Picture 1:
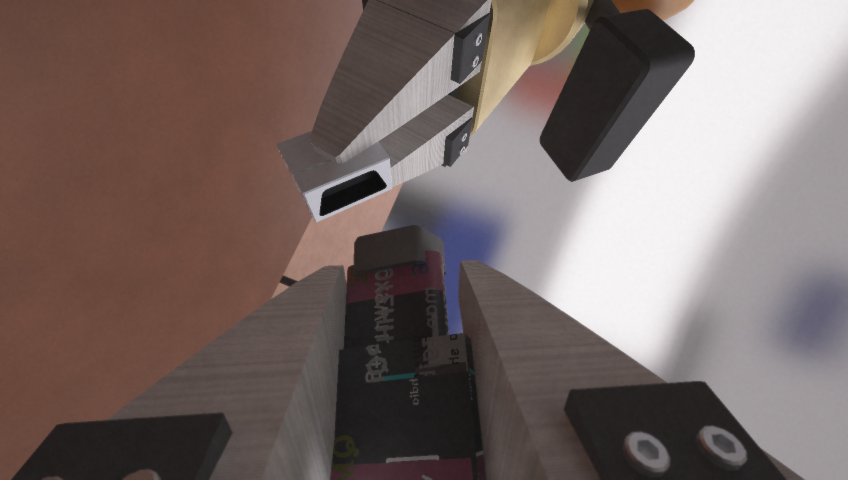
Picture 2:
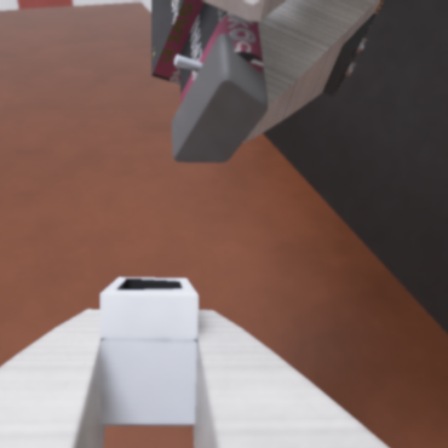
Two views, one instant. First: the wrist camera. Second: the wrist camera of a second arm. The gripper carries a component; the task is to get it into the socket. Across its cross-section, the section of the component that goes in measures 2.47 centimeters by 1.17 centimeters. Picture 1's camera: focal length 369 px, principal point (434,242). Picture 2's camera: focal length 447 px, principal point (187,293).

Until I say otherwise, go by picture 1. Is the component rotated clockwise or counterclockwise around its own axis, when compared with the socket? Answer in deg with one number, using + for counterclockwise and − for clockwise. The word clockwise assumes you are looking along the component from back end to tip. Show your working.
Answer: Across its tip, its midline runs from (355,248) to (434,231)
Matched to the socket, that would run from (350,241) to (436,238)
So it's rolled about 20° counterclockwise
So: 20
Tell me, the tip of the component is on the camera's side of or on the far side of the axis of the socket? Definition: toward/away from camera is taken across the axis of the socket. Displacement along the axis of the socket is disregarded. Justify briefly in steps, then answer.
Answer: Picture 1: tip at (393,240), socket at (352,191)
Picture 2: tip at (221,131), socket at (151,284)
Let g be the gap along the axis, d the offset away from picture 1's camera, and s the offset to the right in picture 1
s ≈ 2.9 mm
In picture 1 it looks 16.5 mm out along the axis: 0.8 g + 0.6 d - 0.01 s = 16.5
In picture 2 it looks 13.2 mm across the axis (right is positive): -0.98 d + 0.19 s = 13.2
Solving: g = 30.3 mm, d = -12.9 mm
So: camera's side
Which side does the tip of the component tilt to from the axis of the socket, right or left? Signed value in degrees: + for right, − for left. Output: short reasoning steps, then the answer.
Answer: Tip at (393,240)
50 mm back along its center line: (397,455)
If it were straight, that would be at (505,416)
The difference has a component of 111.6 px left
At about 4.88 px/mm, that's 111.6 / 4.88 = 22.9 mm
Its back end leans asin(22.9 / 50) = 27° that way, so its tip points right
So: 27
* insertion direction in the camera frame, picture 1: [-0.52, -0.76, 0.40]
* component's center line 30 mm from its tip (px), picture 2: (212,21)
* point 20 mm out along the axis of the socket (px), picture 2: (152,182)
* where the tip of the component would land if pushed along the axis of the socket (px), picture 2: (216,285)
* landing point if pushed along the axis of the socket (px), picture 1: (346,164)
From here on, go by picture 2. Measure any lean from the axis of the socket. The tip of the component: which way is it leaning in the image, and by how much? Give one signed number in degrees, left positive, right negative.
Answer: -3°
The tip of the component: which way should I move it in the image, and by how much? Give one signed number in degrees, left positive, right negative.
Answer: 3°
